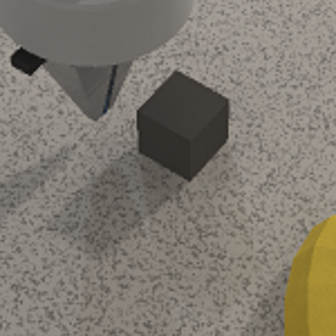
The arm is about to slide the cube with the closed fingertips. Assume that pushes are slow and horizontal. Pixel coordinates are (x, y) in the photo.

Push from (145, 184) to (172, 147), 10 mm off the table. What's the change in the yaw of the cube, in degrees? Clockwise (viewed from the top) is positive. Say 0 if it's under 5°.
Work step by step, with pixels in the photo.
In the photo, it goes mostly up.
The center of mass is at (183, 125). Projected to the push's height, it's at (183, 132).
The push's line passes through the center of mass.
Pushing up, through the center of mass, slides it with almost no turn.
Answer: 0
